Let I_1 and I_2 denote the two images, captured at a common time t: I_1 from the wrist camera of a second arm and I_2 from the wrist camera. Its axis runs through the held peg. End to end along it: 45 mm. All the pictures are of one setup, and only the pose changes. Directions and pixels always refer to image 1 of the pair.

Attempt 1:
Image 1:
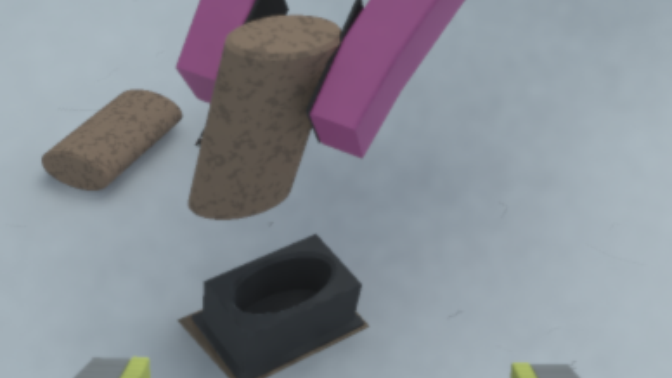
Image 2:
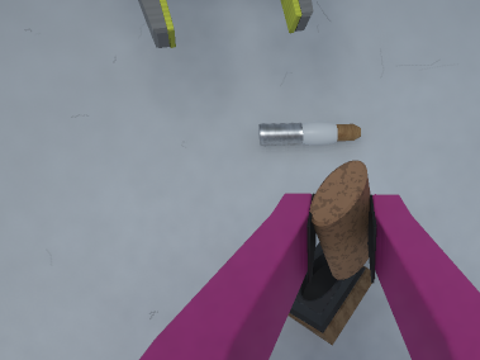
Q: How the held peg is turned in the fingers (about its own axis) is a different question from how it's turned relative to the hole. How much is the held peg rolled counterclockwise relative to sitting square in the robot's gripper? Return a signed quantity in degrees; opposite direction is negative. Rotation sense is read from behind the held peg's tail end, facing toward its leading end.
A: -32
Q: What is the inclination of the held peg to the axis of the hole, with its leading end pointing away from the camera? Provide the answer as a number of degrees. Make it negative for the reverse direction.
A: 0
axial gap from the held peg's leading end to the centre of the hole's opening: 20.6 mm

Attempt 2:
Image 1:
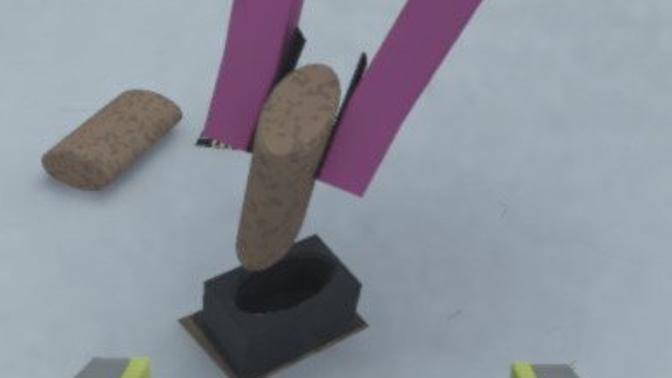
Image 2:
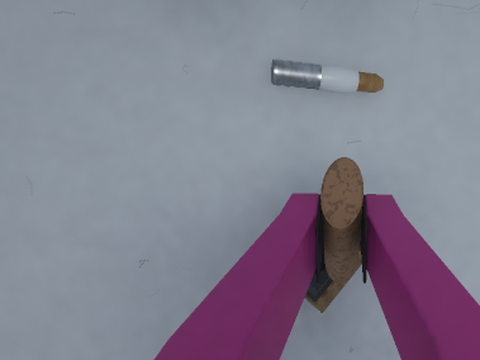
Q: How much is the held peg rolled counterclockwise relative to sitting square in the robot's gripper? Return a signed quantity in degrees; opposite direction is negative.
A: -4
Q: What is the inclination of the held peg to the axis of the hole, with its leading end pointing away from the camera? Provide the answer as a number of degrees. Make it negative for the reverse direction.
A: 14
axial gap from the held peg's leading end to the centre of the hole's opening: 11.5 mm
